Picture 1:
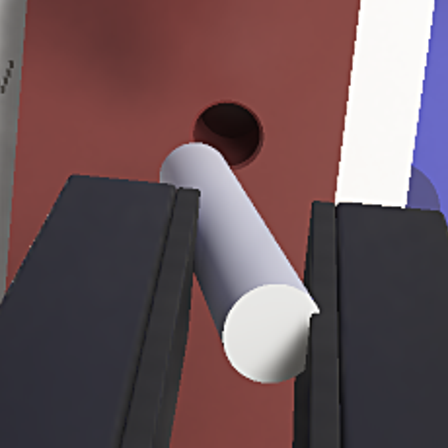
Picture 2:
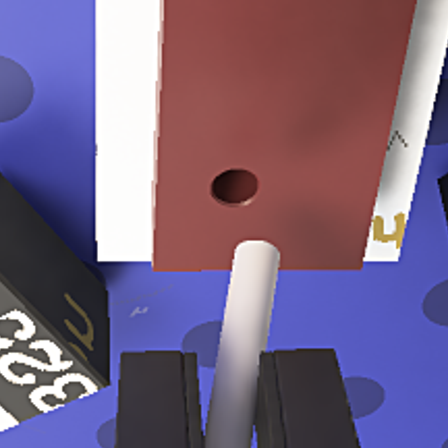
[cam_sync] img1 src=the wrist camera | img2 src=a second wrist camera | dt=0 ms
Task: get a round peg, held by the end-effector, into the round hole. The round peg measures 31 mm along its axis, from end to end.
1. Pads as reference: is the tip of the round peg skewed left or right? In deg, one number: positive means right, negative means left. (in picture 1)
-11

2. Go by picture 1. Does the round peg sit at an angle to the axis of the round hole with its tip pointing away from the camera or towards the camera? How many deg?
away, 9°

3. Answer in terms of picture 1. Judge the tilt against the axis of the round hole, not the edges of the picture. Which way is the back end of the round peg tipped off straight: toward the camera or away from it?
The back end is tipped toward the camera.

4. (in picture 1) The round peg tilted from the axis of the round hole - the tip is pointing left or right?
left

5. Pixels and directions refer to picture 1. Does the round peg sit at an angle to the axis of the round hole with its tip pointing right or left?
left
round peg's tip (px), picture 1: (194, 177)
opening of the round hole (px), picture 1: (226, 136)
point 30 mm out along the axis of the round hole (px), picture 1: (195, 315)
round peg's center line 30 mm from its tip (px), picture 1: (270, 326)
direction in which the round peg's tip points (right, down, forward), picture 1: [-0.18, -0.09, 0.98]
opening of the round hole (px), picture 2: (235, 188)
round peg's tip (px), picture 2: (257, 254)
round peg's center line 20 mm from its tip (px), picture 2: (232, 409)
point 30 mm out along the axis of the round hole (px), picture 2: (255, 391)
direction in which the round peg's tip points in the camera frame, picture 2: [0.17, -0.85, 0.50]
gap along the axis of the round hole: 10.2 mm
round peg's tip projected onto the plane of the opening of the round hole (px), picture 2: (250, 190)
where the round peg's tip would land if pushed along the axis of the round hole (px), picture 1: (204, 129)

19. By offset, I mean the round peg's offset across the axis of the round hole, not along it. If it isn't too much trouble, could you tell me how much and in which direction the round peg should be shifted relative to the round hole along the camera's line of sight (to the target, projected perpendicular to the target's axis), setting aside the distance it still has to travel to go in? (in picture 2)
0.6 mm toward the camera

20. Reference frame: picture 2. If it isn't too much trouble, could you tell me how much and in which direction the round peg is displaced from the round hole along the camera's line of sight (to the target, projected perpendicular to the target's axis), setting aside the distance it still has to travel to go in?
0.6 mm away from the camera
